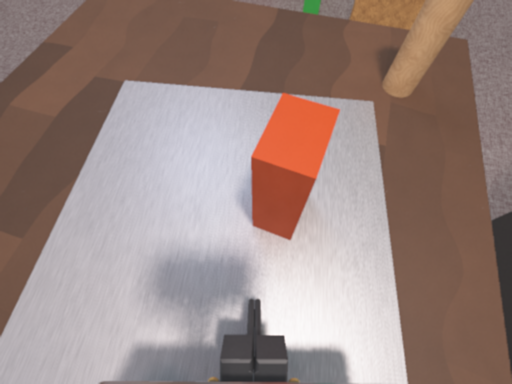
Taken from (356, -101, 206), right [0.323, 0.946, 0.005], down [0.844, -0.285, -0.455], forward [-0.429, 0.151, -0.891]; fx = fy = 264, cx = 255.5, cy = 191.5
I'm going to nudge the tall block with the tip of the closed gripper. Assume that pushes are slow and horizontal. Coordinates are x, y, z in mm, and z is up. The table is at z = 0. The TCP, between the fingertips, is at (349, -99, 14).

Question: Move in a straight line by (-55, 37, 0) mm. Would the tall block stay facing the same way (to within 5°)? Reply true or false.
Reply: true

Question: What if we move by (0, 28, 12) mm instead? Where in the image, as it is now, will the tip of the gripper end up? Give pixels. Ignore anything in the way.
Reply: (296, 298)

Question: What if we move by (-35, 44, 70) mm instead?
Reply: (314, 205)

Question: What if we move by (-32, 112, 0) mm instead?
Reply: (378, 220)
